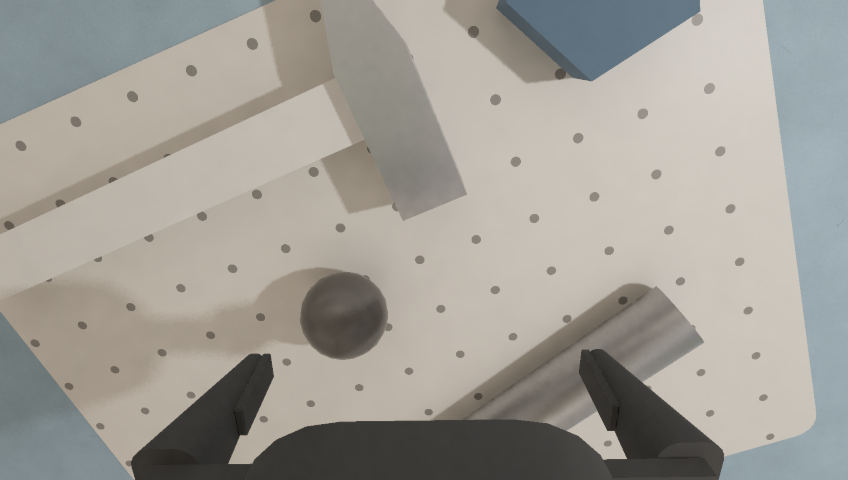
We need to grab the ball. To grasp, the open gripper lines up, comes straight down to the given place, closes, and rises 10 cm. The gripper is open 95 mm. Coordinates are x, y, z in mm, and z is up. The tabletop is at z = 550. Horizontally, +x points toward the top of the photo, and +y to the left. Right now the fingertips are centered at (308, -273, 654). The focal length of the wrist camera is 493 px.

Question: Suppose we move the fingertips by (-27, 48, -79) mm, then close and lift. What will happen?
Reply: It's held firmly, and lifts cleanly.

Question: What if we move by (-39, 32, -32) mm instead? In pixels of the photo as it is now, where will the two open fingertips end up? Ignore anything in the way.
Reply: (225, 399) and (464, 396)

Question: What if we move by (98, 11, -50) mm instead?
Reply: (249, 27) and (535, 23)

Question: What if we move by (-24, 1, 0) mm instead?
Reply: (276, 427) and (566, 423)
